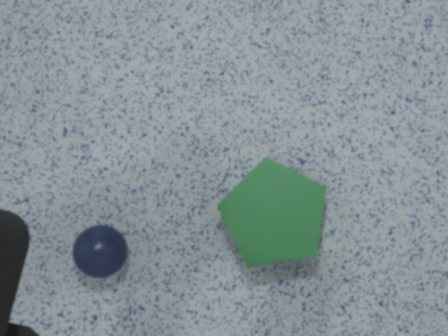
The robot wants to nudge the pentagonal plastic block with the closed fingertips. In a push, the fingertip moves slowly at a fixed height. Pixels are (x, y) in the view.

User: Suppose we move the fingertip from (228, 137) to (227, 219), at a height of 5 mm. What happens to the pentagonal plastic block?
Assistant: It slides, and turns counterclockwise by about 35° (seen from above).

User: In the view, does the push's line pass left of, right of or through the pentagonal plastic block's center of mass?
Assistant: Left of it

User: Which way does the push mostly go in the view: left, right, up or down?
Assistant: down
